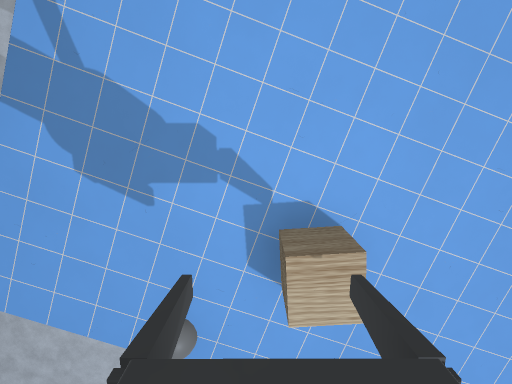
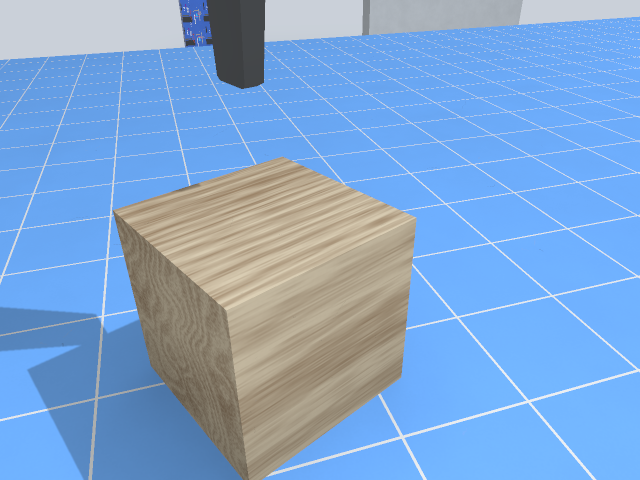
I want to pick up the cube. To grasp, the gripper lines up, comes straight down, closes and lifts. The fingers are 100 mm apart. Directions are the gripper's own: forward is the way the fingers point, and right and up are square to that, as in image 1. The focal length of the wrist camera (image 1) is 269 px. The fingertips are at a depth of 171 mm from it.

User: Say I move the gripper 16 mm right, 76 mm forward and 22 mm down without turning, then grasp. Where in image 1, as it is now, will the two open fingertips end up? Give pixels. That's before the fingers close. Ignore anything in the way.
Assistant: (229, 262) and (337, 262)

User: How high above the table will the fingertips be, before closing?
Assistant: 13 mm

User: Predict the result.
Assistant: A finger hits the cube on the way in.
